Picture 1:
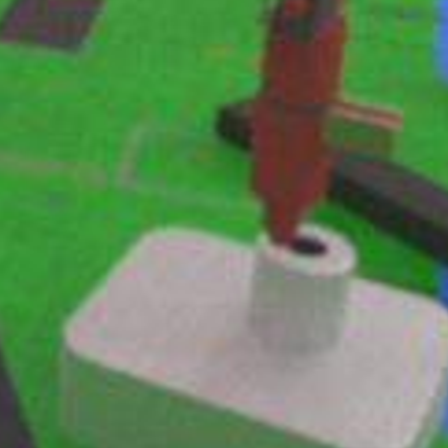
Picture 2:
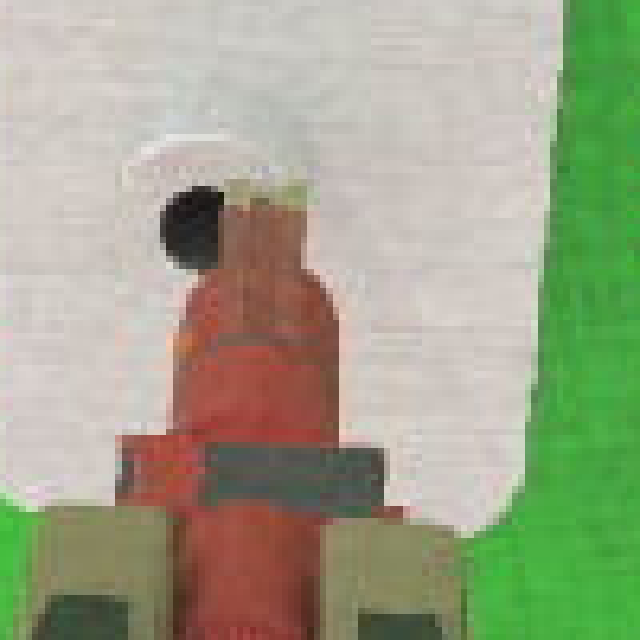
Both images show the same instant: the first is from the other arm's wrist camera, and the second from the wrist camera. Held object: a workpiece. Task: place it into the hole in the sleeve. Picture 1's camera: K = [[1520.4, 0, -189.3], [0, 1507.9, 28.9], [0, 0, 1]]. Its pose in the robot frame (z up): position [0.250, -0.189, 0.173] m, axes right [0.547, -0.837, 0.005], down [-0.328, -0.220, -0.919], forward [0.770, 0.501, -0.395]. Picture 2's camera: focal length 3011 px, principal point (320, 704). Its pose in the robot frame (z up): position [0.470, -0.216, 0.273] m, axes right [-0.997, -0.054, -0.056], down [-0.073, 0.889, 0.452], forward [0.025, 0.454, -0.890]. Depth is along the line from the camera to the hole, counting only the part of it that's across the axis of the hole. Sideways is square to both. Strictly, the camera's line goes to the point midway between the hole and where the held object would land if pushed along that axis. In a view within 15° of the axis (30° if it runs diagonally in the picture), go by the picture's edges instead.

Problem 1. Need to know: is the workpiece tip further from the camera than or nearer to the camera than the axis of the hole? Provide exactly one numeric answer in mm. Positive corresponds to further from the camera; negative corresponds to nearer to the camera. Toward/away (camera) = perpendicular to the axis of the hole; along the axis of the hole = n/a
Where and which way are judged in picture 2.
2.4

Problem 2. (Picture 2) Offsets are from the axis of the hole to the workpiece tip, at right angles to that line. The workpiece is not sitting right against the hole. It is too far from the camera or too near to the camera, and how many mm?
Too far from the camera, by 2.4 mm.

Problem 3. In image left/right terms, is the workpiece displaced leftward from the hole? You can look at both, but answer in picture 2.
No

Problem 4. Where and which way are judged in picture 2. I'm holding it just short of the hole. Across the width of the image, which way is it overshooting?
To the right.

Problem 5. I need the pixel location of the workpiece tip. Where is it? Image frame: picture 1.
(278, 243)

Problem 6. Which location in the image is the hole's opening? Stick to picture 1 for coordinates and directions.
(306, 246)

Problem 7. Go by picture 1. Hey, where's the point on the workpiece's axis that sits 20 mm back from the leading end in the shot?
(291, 143)

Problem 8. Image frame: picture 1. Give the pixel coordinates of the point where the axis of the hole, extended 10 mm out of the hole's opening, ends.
(314, 196)

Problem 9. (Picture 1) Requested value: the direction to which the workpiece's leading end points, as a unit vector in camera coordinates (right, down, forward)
[0.03, 0.90, 0.44]

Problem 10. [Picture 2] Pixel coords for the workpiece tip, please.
(262, 282)

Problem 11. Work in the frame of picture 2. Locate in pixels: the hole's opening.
(204, 230)

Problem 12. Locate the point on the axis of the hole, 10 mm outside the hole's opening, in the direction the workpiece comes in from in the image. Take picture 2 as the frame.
(193, 269)

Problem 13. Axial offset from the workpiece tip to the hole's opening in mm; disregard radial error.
2.0 mm

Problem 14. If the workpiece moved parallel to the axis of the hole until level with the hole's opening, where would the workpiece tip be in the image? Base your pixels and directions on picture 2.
(264, 275)

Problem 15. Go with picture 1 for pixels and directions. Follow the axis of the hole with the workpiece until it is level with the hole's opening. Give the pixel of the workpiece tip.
(276, 253)

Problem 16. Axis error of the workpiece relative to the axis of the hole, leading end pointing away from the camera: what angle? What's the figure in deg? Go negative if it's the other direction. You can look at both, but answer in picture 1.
3.0

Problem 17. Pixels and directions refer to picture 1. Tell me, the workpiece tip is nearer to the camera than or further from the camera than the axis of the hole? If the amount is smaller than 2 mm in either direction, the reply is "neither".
nearer

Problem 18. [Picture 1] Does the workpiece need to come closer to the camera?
No.
